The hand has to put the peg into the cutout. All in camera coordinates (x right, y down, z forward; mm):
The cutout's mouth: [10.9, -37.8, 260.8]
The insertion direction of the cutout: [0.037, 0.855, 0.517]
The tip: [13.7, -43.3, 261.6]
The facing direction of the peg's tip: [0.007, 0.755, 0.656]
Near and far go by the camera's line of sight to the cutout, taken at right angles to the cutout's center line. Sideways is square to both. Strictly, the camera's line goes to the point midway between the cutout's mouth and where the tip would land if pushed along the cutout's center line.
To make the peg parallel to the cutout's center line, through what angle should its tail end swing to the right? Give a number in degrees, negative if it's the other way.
-2
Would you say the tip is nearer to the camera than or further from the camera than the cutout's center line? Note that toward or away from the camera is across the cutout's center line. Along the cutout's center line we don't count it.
Further
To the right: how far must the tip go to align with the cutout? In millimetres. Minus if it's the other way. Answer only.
-2.8
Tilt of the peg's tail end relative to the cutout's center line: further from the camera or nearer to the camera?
Nearer
